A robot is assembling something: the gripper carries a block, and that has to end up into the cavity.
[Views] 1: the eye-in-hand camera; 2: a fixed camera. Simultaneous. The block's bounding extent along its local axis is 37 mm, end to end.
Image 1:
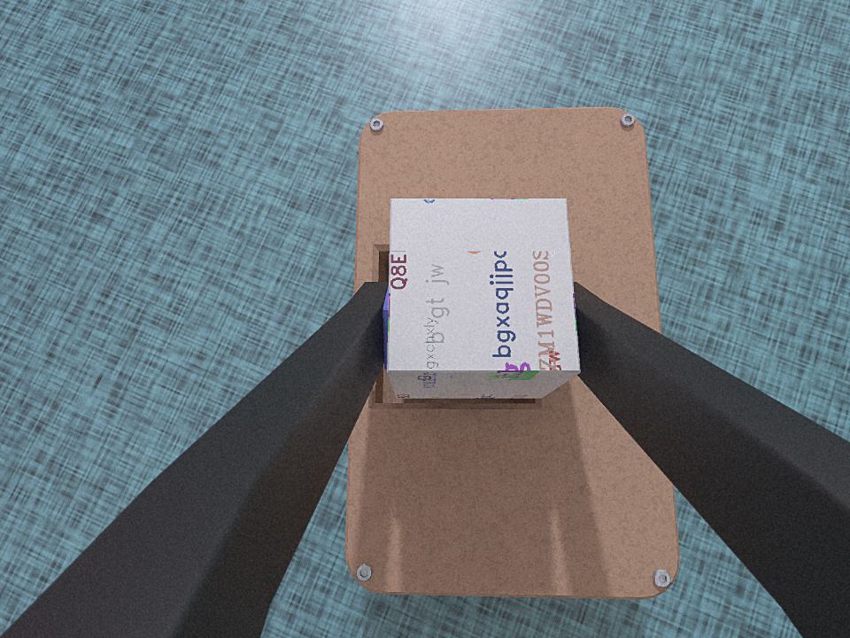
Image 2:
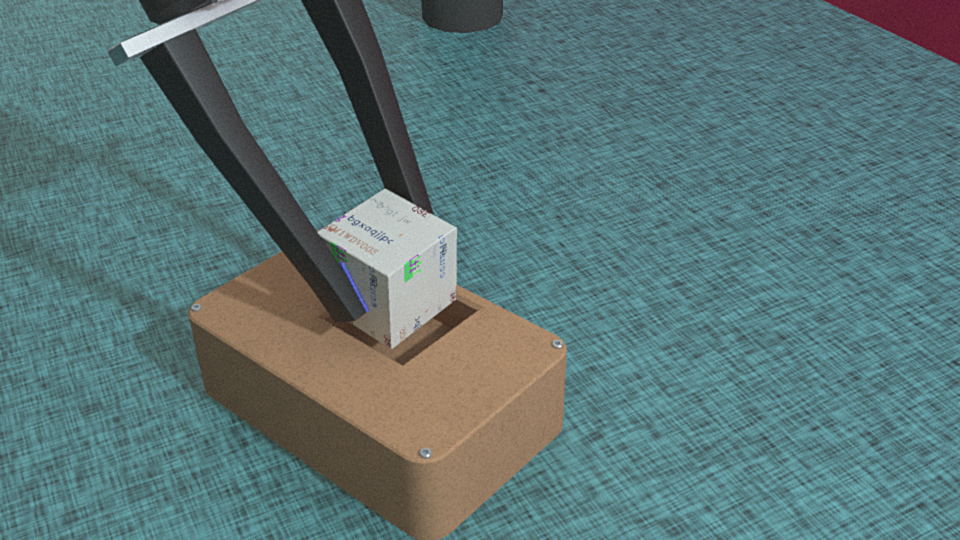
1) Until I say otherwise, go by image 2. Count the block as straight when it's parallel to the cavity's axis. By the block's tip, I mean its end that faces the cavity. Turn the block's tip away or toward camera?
toward

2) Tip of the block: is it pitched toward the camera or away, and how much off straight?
Away, 5°

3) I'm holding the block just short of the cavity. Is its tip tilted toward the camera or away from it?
Away from the camera.

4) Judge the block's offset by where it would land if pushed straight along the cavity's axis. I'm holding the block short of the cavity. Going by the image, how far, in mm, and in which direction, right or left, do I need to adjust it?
4.1 mm, right

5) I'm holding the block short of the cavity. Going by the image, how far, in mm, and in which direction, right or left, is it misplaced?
4.1 mm, left

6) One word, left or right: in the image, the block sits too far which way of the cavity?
left
